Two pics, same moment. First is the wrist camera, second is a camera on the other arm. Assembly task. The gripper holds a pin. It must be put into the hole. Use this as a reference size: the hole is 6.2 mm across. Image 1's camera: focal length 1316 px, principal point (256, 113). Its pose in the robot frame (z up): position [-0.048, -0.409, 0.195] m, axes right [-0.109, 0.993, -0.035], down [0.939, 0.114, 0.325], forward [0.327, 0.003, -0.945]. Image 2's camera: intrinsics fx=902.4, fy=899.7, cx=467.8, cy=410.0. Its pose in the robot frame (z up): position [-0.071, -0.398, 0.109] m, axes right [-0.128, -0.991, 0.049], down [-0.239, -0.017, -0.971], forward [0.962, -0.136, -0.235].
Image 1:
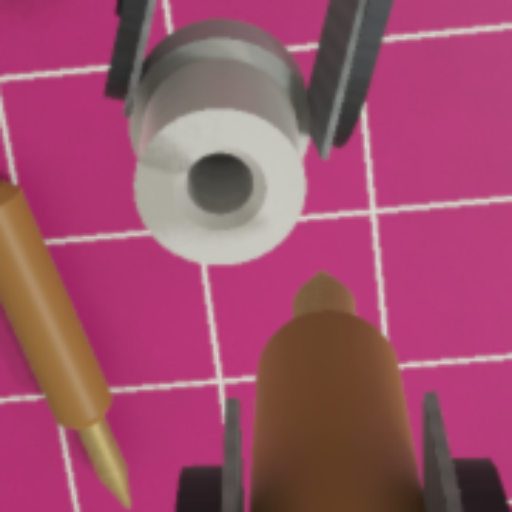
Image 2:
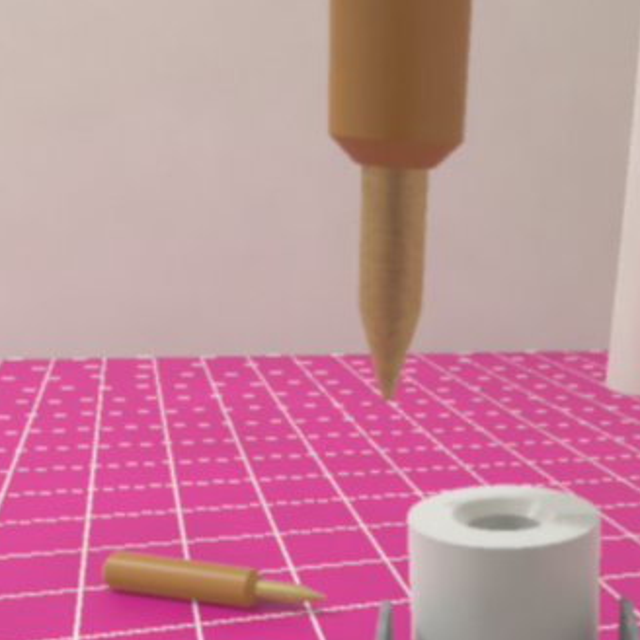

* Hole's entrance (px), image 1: (220, 188)
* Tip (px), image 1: (321, 273)
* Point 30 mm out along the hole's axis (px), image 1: (219, 367)
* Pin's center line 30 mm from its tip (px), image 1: (332, 441)
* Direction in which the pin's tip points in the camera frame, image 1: [0.03, -0.24, 0.97]
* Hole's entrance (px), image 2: (503, 513)
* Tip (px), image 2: (386, 399)
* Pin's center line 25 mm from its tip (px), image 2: (398, 73)
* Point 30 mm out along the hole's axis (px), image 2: (499, 132)
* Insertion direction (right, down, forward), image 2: [0.02, 0.98, 0.21]
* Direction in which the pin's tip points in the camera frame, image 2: [-0.06, 0.94, 0.32]
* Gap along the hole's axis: 9.4 mm
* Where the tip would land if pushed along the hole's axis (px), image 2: (390, 508)
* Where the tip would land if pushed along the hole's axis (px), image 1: (314, 225)
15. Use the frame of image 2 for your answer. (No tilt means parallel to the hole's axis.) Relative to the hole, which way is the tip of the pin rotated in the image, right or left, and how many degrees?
Left, 4 degrees
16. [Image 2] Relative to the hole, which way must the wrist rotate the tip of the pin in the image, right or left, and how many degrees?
Right, 4 degrees
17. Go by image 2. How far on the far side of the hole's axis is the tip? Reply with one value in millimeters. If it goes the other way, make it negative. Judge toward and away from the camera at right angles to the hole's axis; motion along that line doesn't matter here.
2.0
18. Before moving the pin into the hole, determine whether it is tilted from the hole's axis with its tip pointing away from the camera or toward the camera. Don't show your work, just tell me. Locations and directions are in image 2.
Away
